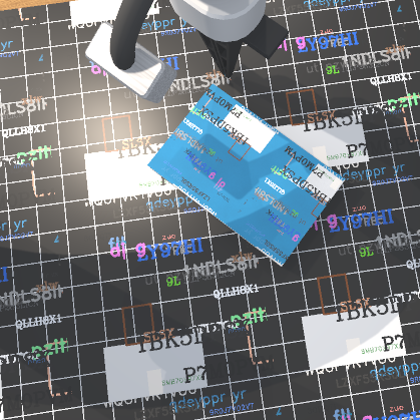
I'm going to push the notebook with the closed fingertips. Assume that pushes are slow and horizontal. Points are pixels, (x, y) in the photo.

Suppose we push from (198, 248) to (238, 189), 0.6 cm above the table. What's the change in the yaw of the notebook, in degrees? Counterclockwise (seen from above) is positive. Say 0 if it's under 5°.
0
